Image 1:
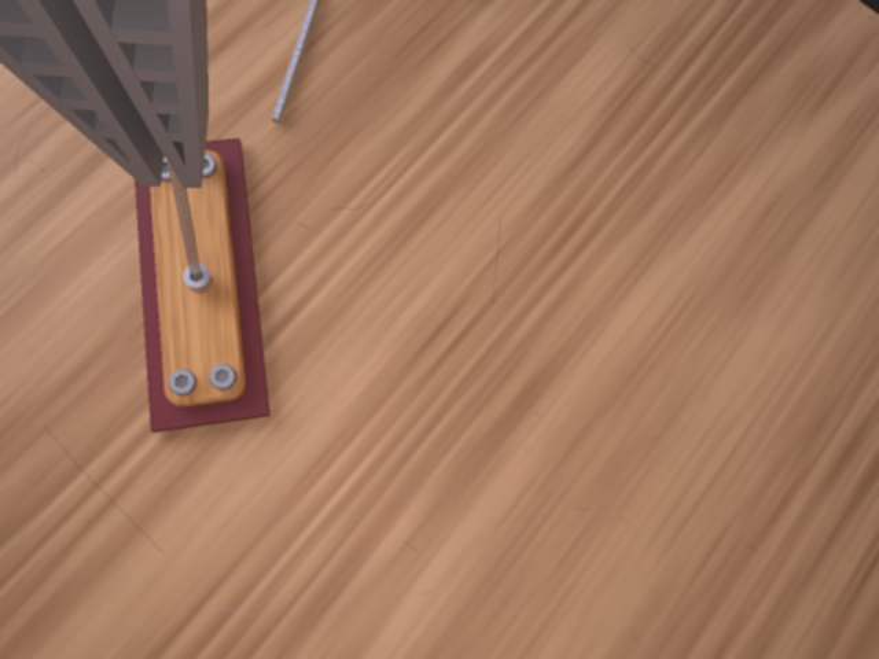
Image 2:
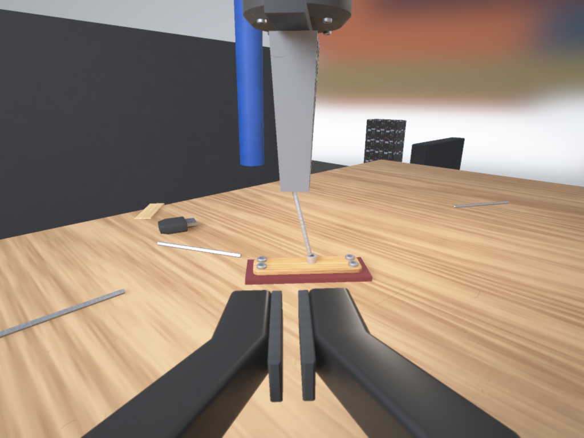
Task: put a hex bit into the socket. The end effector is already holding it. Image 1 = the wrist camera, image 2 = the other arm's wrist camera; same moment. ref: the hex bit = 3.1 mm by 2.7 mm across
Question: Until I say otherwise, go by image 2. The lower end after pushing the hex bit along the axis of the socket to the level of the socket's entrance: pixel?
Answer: [309, 255]
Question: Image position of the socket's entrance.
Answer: [311, 255]
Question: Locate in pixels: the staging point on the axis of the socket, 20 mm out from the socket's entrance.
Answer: [312, 227]
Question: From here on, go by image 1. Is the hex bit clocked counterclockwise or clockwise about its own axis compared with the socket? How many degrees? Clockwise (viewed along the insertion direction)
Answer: Unclear from this view: somewhere between 26° clockwise and 3° counterclockwise. I'd look again from closer, or from another side.
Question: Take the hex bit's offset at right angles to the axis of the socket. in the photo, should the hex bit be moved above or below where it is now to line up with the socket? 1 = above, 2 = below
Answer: 2
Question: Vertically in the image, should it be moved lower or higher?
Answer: Lower
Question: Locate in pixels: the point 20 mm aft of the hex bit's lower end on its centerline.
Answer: [185, 220]
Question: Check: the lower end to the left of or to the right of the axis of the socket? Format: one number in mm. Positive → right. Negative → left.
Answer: 0
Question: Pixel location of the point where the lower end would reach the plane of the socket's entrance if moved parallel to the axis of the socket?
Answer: [195, 270]
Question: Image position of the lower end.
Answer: [195, 270]
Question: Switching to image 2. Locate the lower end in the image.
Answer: [309, 254]
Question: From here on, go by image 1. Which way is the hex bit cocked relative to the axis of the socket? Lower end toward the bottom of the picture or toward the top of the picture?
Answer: down
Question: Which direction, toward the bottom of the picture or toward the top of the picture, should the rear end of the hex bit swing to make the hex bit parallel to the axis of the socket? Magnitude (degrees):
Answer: 15° down
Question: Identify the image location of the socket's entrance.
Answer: [196, 275]
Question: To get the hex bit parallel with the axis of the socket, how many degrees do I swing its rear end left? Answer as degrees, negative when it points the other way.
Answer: 5
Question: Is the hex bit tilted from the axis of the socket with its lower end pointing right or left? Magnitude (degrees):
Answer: 5° left
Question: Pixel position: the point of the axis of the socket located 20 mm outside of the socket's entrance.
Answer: [176, 244]
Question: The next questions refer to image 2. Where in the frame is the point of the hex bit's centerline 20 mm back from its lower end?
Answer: [302, 226]
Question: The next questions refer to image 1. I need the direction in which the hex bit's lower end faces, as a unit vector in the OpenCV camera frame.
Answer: [-0.18, 0.49, 0.85]
